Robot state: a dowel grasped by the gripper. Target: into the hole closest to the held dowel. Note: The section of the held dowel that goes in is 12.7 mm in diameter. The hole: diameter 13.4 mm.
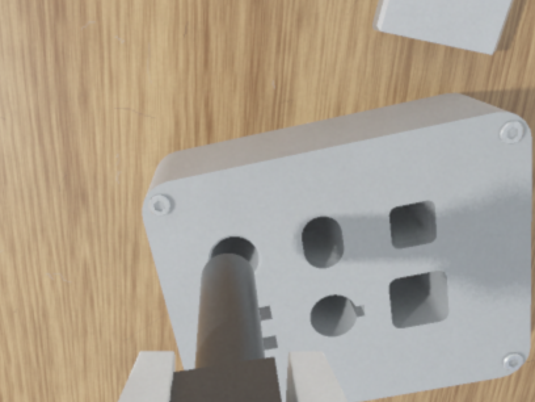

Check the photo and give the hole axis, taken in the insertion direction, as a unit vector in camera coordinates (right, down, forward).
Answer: [0.00, -0.44, 0.90]
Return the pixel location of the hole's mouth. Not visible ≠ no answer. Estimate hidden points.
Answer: [234, 260]
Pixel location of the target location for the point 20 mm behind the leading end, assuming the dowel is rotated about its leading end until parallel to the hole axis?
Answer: [229, 317]
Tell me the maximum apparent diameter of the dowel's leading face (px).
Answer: 54
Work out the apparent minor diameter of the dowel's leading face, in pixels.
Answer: 50
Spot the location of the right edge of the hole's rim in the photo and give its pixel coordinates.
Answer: [259, 259]
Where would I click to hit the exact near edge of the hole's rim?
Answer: [233, 237]
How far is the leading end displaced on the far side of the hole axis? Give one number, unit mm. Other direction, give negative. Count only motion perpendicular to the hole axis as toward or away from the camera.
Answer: -5.7
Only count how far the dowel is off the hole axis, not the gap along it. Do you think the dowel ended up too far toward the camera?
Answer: Yes
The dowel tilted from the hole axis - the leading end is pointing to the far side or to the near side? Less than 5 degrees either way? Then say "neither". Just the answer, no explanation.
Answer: neither
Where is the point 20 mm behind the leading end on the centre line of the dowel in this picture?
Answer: [229, 317]
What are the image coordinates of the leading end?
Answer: [227, 278]
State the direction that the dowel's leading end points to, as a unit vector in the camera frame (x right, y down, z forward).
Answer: [0.00, -0.44, 0.90]
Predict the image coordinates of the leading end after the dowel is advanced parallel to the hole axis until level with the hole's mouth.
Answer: [226, 240]
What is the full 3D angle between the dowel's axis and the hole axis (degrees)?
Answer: 0
